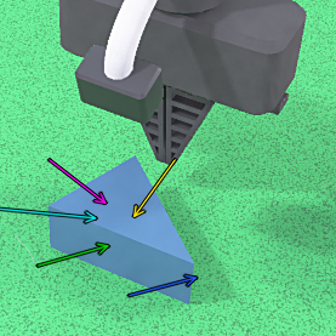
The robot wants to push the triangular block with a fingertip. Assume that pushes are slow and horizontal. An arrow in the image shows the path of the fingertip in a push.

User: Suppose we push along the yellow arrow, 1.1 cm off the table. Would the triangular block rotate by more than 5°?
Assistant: Yes.
